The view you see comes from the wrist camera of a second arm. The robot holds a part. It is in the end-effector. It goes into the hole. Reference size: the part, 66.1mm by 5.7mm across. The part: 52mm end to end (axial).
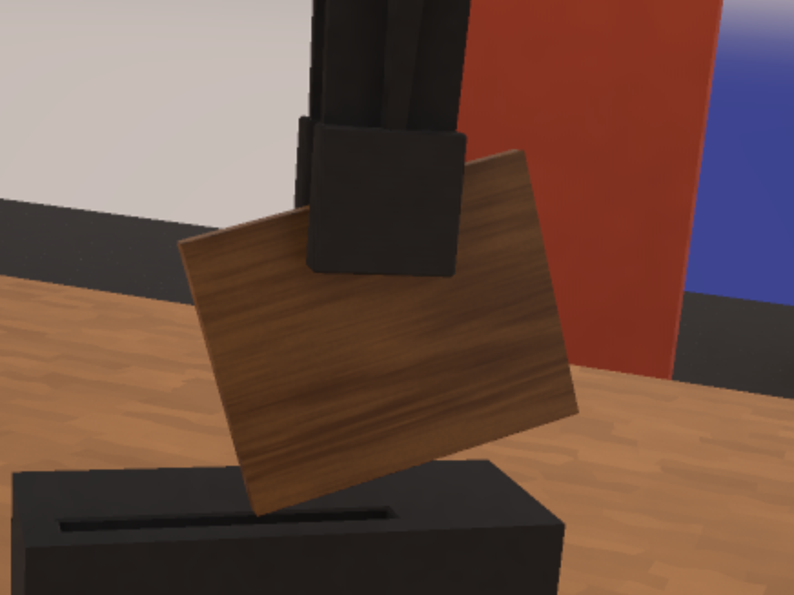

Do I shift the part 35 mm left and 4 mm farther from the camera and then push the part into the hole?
Not yet. Swing the part's rear end 18° right, pivoting on its lower end. Then make that move, and slide it straight in.
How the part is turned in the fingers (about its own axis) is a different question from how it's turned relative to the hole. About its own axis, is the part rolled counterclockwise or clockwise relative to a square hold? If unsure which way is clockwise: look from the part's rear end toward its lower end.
Counterclockwise
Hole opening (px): (232, 518)
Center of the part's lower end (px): (418, 460)
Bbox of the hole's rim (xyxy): [58, 507, 396, 530]
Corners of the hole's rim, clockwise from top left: (58, 519), (387, 507), (396, 517), (61, 530)
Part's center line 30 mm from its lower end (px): (381, 311)
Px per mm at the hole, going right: 5.1
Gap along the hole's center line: 16 mm
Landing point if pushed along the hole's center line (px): (411, 537)
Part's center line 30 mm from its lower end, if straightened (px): (431, 307)
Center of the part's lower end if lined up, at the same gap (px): (236, 442)
